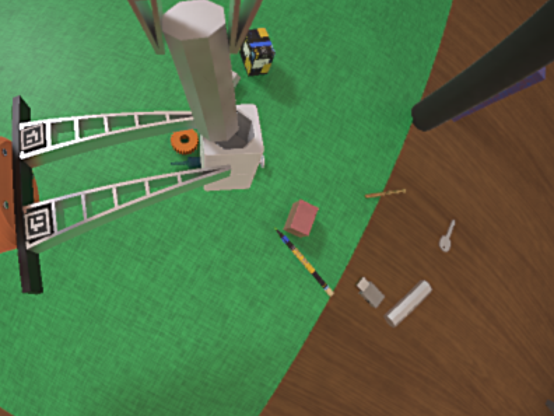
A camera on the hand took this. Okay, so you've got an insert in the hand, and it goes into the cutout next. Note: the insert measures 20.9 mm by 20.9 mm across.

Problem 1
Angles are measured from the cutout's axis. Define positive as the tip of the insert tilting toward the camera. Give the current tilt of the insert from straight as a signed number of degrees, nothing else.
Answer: -1.7
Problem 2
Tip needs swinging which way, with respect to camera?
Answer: Toward the camera.
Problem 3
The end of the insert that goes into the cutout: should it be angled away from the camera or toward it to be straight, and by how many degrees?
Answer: Toward the camera, 1.7°
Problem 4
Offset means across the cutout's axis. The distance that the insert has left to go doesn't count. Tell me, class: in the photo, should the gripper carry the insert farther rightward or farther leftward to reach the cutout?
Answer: It should carry it farther rightward.
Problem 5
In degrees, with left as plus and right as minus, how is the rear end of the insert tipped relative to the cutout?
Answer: +8.0°
